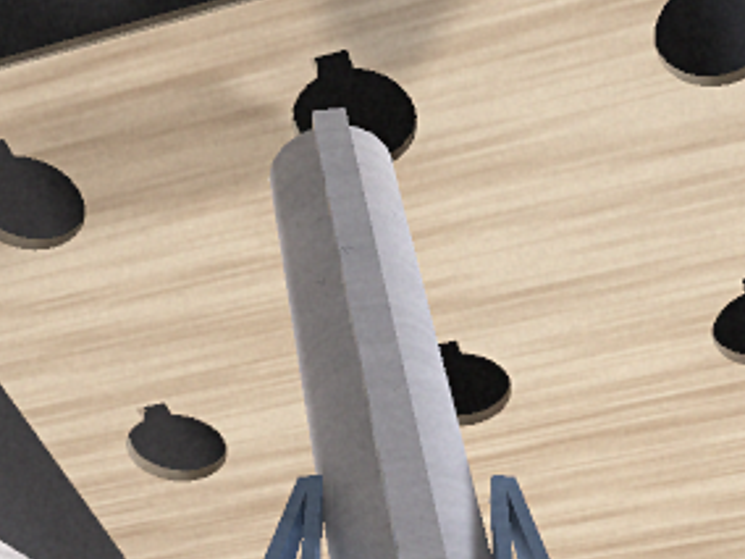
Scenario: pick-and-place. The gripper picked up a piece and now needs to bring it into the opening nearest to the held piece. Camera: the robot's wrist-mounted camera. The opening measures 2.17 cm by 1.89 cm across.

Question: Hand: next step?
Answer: Tilt the piece's rear end 10° left and 4° towards the camera, pivoting on its leading end. Turn it 17° counterclockwise, as seen from its rear end. Move the piece 3.0 mm right and 0.8 mm towards the camera. Then push it straight in.
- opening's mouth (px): x=354, y=121
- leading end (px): x=331, y=173
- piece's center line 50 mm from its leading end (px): x=388, y=451
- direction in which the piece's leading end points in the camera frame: [-0.17, -0.73, 0.66]
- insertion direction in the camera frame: [0.00, -0.68, 0.73]
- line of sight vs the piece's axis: 42°
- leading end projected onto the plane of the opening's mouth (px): x=334, y=124
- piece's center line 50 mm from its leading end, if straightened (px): x=313, y=432
